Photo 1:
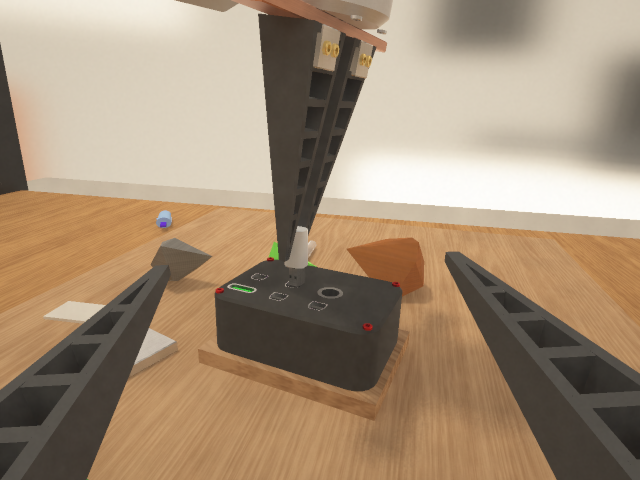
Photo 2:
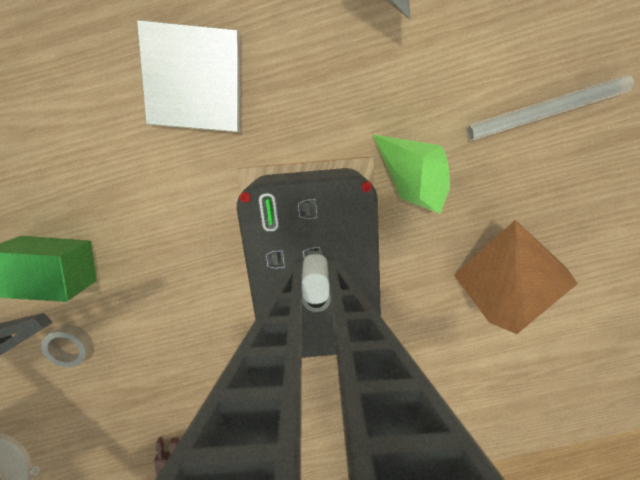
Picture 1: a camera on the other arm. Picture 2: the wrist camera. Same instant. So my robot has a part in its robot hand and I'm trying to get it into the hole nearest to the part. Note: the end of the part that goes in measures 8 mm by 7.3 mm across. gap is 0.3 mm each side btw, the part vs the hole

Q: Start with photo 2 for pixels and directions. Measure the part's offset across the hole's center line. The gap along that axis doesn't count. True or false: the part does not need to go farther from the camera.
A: True
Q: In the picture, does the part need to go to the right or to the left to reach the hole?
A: It needs to go to the left.
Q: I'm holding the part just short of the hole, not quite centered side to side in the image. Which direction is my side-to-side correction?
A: Leftward.
